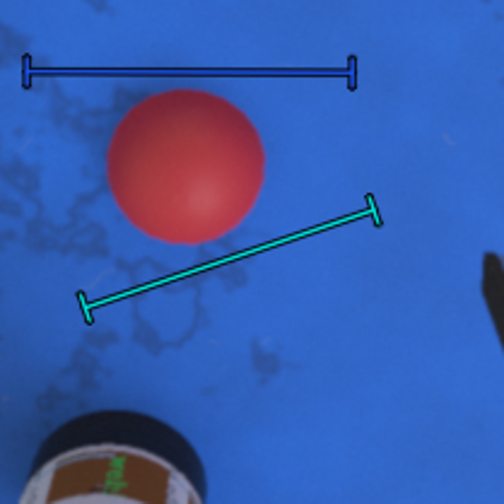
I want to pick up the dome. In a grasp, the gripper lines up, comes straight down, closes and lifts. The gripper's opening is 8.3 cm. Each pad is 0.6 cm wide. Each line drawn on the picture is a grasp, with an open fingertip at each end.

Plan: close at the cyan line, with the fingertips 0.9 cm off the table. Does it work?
No
